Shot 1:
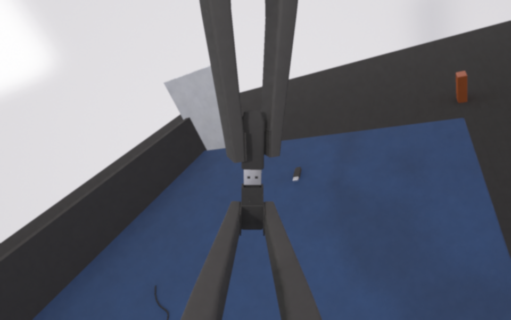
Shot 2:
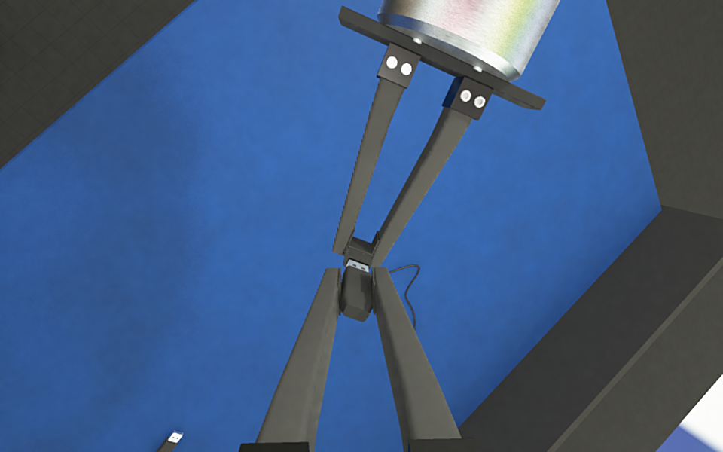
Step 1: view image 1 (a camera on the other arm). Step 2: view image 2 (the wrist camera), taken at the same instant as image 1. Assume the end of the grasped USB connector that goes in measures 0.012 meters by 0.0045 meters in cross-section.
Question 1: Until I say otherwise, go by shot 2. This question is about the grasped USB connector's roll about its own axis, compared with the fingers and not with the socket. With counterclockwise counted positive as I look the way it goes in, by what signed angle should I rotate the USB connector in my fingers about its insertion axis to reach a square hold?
23°
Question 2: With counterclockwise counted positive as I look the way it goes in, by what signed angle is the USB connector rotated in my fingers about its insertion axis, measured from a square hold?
-23°
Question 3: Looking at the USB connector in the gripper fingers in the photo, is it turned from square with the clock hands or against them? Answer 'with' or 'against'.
with
